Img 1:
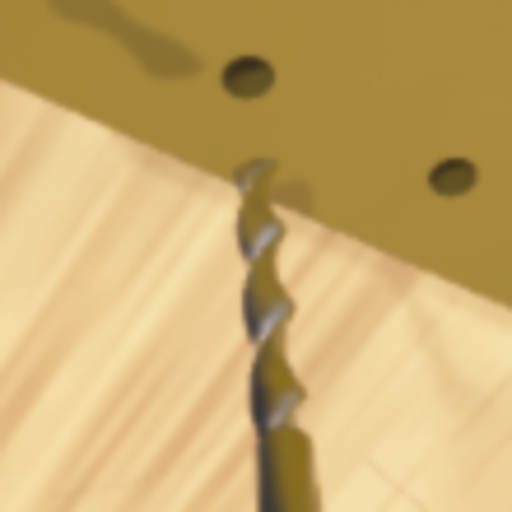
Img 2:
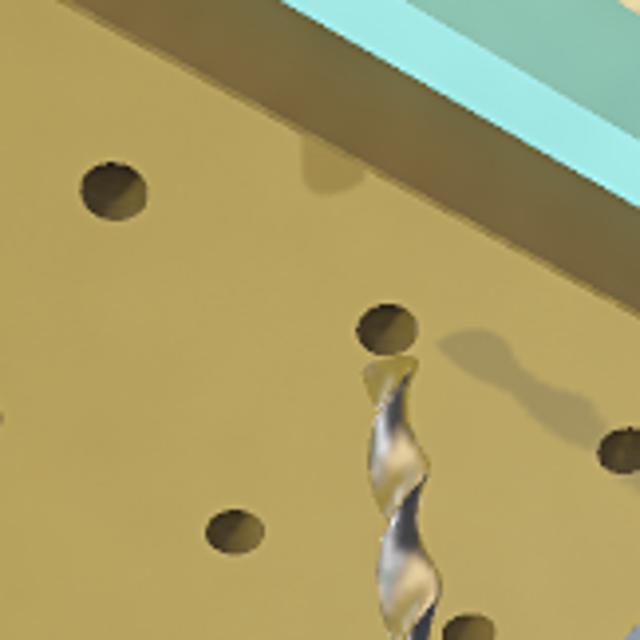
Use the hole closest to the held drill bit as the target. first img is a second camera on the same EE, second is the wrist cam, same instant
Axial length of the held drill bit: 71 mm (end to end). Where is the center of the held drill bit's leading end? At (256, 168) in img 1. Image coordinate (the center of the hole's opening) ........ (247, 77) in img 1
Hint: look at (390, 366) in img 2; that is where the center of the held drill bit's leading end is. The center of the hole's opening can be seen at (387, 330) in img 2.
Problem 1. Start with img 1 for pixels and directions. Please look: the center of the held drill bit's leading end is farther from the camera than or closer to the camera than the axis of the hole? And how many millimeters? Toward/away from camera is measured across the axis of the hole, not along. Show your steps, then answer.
Img 1: leading end at (256, 168), hole at (247, 77)
Img 2: leading end at (390, 366), hole at (387, 330)
Let g be the gap along the axis, d the offset away from img 1's camera, and s the offset to the right in img 1
s ≈ 0.0 mm
In img 1 it looks 8.4 mm out along the axis: 0.58 g + 0.81 d = 8.4
In img 2 it looks 2.8 mm out along the axis: 0.56 g - 0.83 d = 2.8
Solving: g = 9.9 mm, d = 3.3 mm
Answer: 3.3 mm farther

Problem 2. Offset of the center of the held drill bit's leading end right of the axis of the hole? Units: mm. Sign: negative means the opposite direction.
0.0

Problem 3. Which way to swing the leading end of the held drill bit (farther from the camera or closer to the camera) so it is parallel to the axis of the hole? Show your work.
If it were straight, the held drill bit would be seen about 39° from end-on
It's seen about 31° from end-on
Its tail end leans 39 - 31 = 8° closer to the camera, so its leading end points farther from the camera
Answer: closer
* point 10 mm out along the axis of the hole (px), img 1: (253, 142)
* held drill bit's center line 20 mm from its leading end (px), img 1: (268, 294)
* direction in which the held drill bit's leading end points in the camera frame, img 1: [-0.14, -0.45, 0.88]
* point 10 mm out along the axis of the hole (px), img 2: (394, 401)
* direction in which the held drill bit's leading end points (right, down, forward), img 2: [-0.13, -0.69, 0.71]
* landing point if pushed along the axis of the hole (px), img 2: (384, 297)
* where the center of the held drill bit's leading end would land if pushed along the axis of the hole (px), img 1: (250, 104)

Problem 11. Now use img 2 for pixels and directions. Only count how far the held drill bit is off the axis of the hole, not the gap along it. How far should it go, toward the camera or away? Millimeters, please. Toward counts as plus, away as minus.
-3.2 mm

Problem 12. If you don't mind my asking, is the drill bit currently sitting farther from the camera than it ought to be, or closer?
closer
